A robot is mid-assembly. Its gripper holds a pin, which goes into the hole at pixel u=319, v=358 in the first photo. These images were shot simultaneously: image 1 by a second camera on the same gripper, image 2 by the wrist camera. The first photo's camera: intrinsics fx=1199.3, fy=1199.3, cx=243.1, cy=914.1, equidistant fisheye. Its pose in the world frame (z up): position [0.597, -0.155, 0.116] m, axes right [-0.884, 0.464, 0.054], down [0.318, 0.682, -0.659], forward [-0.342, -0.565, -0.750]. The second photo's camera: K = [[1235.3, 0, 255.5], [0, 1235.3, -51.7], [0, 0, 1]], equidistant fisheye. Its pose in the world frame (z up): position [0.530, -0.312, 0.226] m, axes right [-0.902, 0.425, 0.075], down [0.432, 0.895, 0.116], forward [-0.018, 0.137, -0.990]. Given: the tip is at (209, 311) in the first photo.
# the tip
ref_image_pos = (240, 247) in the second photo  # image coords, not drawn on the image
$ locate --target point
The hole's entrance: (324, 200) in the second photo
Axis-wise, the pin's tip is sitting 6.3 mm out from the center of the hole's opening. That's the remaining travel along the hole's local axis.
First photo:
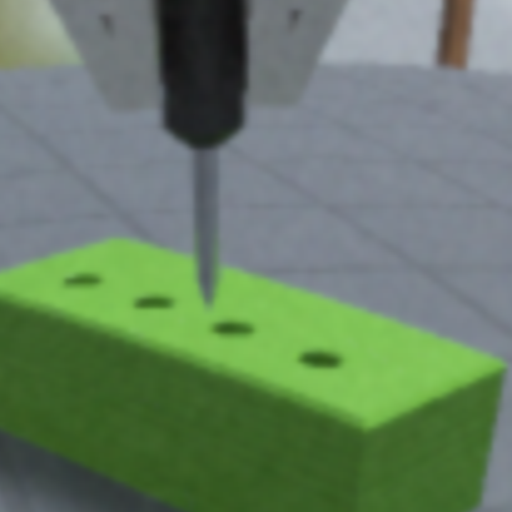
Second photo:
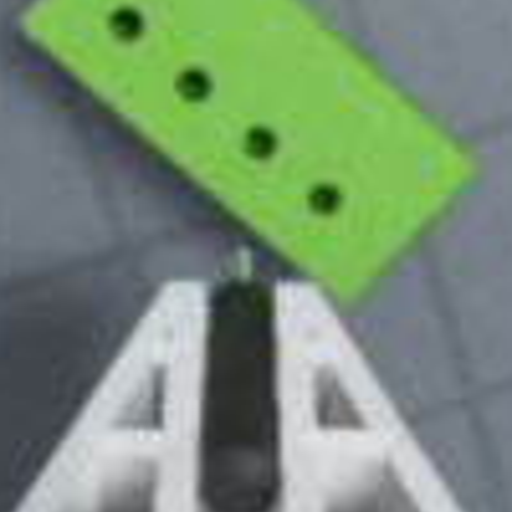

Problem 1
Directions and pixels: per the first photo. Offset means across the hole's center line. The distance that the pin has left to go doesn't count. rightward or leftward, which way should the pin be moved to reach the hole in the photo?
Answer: rightward

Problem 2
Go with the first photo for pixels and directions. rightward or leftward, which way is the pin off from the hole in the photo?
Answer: leftward

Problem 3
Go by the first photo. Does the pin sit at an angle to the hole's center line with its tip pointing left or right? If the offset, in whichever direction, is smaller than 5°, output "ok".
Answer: ok

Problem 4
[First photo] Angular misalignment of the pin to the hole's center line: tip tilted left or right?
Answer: right

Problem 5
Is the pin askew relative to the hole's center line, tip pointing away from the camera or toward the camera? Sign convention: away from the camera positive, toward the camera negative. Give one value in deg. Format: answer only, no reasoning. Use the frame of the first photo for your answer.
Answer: 1

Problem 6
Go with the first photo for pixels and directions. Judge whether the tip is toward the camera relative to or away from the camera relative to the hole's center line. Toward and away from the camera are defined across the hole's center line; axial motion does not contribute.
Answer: toward

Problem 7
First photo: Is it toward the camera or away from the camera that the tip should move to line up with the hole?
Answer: away
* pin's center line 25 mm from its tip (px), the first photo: (202, 65)
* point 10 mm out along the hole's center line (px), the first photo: (327, 269)
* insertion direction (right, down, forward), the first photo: [-0.05, 0.66, 0.75]
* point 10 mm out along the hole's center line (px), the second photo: (334, 225)
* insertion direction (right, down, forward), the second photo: [-0.08, -0.12, 0.99]
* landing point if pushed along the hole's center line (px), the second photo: (237, 231)
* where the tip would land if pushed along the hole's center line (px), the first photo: (206, 368)

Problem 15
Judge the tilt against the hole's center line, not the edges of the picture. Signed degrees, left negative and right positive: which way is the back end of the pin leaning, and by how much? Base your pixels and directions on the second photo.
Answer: -4°

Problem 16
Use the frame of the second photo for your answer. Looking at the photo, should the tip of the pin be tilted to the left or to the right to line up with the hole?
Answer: To the left.
